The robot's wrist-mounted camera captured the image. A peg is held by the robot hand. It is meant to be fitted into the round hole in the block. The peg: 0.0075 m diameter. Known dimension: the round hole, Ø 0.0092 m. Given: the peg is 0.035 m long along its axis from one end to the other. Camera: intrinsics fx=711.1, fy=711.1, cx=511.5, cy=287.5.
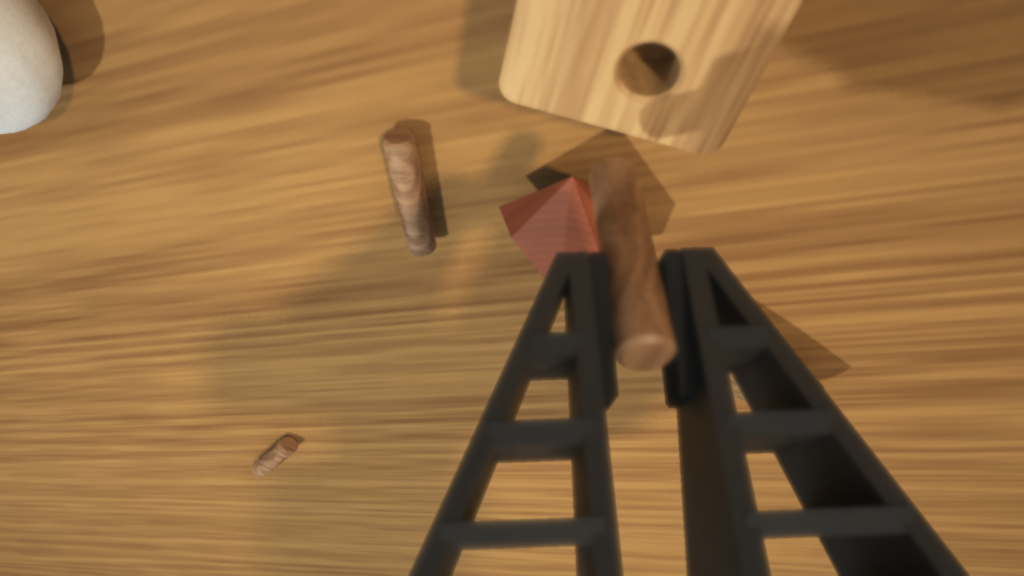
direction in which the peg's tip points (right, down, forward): [-0.03, -0.76, 0.65]
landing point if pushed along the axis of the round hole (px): x=617, y=132
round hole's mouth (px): x=649, y=73
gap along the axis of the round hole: 10 mm

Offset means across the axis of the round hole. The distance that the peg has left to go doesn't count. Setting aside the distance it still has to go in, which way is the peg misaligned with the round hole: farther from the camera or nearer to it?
Farther

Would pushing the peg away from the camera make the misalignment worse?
Yes

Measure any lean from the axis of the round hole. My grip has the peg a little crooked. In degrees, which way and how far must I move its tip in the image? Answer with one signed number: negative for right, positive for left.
-11.3°
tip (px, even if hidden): x=612, y=172

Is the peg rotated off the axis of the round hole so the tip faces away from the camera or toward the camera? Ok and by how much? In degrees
toward, 0.6 degrees

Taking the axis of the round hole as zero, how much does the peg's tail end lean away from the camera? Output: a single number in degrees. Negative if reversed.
+0.6
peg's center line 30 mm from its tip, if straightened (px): x=594, y=324
